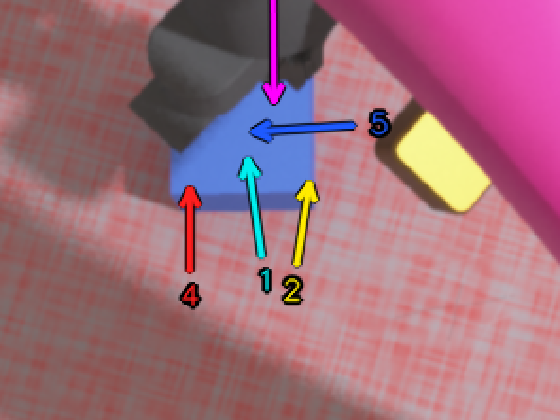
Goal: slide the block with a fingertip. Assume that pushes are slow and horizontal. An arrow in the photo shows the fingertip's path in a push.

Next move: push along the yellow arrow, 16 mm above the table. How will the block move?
It slides, and turns counterclockwise by about 25° (seen from above).
